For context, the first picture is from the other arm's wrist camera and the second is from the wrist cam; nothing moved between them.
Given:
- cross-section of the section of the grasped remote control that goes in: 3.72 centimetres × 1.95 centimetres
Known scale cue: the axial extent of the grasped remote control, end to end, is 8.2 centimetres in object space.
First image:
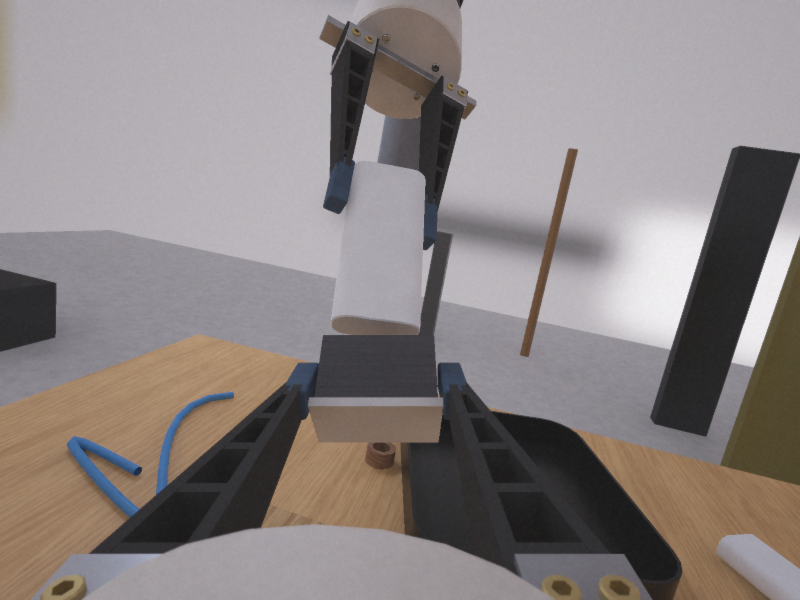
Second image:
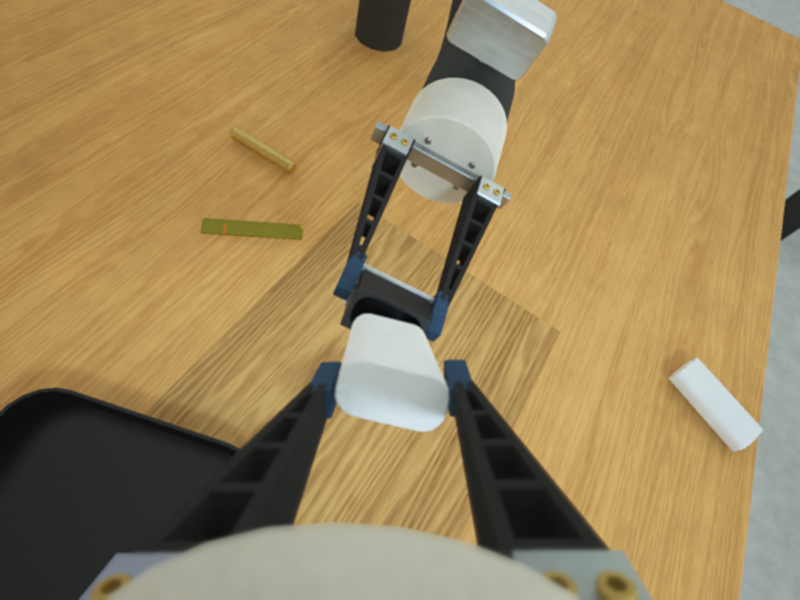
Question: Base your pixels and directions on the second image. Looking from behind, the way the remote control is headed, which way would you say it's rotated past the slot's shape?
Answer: Counterclockwise.
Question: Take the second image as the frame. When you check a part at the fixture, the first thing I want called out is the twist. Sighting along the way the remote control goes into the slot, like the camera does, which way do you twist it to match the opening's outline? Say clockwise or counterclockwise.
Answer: clockwise
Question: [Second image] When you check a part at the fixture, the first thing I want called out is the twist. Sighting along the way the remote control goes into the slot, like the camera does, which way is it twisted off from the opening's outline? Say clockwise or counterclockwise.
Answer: counterclockwise
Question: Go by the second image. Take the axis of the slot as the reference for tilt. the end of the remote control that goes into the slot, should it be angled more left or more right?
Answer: right
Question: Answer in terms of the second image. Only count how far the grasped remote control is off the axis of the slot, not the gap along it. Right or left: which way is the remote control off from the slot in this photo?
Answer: It's off to the right.
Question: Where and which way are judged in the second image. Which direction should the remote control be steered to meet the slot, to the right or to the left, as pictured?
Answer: It should be steered to the left.
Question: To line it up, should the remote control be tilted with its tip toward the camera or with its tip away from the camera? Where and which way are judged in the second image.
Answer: Tilt it 15° with its tip toward the camera.
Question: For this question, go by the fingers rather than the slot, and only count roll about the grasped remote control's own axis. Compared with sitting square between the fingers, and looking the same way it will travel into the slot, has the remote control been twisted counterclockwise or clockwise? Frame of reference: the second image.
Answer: clockwise
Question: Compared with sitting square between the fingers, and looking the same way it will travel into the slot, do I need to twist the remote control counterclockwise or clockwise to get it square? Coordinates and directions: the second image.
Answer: counterclockwise
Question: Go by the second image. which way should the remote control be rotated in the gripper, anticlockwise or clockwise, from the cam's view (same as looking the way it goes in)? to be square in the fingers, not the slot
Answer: anticlockwise
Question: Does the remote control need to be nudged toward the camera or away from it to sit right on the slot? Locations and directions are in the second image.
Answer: Toward it
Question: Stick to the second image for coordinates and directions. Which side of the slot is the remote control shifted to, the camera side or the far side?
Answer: The far side, 2 mm.
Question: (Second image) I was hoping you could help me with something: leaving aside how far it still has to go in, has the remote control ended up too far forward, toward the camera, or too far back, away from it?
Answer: back
